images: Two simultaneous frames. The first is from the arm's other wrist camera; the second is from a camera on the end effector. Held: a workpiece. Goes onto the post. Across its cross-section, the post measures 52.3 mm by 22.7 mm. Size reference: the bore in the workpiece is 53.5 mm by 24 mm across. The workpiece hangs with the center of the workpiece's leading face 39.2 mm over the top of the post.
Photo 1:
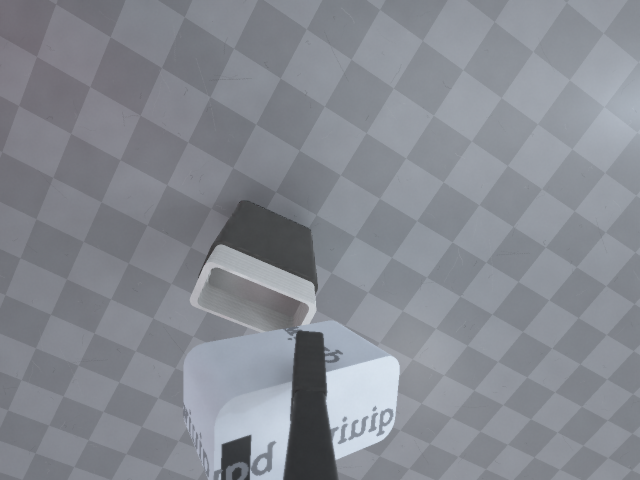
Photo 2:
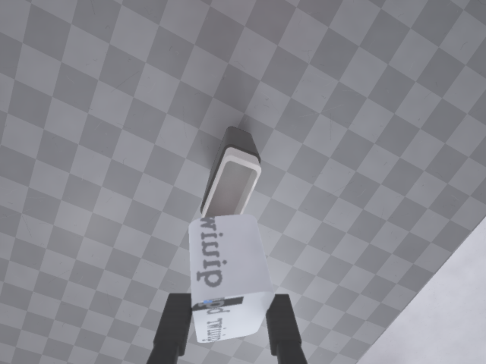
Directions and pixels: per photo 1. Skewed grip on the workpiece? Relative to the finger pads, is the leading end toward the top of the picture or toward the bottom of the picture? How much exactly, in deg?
9° down
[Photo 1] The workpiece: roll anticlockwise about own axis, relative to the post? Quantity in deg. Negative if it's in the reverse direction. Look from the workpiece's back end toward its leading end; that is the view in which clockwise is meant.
20
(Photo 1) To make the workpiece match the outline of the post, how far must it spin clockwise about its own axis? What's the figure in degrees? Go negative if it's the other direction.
20
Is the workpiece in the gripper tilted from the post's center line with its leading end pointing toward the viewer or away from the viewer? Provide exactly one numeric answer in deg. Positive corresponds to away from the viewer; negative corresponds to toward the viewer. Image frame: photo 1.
13
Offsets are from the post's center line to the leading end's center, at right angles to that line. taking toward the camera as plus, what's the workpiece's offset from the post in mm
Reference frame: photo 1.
-2.1 mm
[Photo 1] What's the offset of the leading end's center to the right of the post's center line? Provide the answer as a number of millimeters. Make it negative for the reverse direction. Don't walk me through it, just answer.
10.2
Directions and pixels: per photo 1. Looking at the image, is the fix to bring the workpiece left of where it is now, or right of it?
The fix is to bring it left.
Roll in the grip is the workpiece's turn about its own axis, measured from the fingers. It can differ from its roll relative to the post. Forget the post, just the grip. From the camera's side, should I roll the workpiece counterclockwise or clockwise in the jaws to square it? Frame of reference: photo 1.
counterclockwise
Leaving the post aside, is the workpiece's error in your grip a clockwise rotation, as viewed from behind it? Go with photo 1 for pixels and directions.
Yes
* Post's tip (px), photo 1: (254, 305)
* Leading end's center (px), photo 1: (270, 369)
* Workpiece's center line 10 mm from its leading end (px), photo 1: (283, 383)
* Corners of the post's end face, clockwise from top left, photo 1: (206, 259), (319, 306), (297, 346), (187, 304)
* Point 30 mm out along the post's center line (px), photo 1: (245, 344)
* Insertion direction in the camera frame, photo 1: [-0.06, -0.30, 0.95]
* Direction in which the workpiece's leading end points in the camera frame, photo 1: [-0.53, -0.16, 0.83]
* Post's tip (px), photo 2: (229, 199)
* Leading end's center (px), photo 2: (221, 250)
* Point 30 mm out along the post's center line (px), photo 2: (228, 222)
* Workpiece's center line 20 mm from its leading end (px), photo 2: (227, 292)
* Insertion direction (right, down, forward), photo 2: [-0.04, -0.33, 0.94]
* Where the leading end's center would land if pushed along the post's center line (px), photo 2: (224, 214)
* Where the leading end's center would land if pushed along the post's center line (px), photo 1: (276, 312)
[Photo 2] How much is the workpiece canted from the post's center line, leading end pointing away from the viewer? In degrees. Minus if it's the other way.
-28
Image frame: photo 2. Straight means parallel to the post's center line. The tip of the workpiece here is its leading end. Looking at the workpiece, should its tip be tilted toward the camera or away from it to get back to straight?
away
